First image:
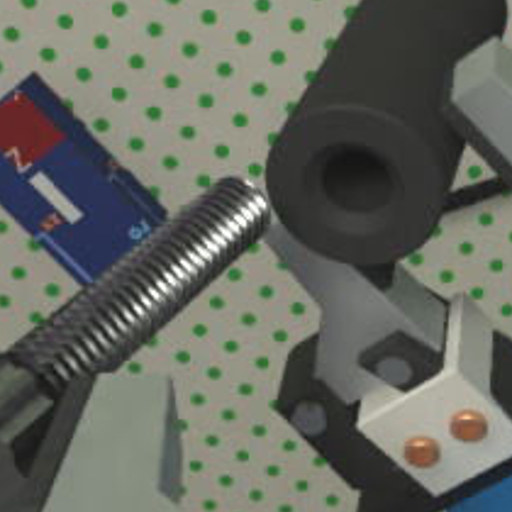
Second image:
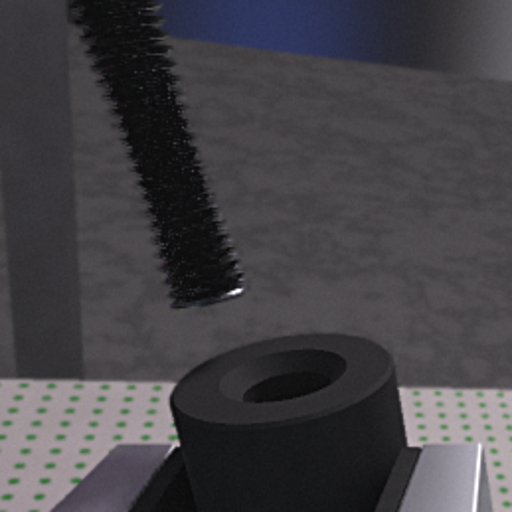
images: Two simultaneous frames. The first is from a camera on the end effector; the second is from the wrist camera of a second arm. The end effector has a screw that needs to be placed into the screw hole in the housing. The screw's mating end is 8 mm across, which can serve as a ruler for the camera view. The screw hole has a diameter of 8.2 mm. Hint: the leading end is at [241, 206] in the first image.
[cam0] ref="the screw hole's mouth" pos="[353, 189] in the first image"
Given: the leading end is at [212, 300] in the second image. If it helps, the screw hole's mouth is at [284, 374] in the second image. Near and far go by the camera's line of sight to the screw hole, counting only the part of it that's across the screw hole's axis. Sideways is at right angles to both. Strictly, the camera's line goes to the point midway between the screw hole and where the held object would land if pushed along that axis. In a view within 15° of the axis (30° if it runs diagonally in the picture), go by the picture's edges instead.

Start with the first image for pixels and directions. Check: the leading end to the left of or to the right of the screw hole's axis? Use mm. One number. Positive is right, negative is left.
-9.9

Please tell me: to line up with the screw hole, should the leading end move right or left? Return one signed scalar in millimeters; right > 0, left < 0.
9.9

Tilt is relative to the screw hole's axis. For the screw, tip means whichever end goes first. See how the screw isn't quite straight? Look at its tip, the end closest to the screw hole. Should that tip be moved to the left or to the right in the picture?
Left

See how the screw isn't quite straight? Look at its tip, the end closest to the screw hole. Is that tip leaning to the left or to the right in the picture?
Right

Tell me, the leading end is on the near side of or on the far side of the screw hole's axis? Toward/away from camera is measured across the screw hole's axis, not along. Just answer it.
Far side

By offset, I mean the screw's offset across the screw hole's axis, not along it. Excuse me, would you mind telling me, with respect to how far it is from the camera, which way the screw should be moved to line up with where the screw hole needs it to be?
Nearer the camera
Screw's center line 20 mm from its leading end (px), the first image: [134, 298]
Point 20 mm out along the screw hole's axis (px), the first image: [307, 287]
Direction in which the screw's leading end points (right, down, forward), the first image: [0.38, -0.45, 0.80]
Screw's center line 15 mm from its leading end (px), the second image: [163, 153]
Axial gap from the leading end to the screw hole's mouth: 5.2 mm
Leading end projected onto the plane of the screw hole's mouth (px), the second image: [223, 346]
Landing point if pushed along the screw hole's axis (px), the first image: [255, 183]

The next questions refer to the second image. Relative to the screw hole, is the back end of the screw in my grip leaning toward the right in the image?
No

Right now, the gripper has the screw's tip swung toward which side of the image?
Right
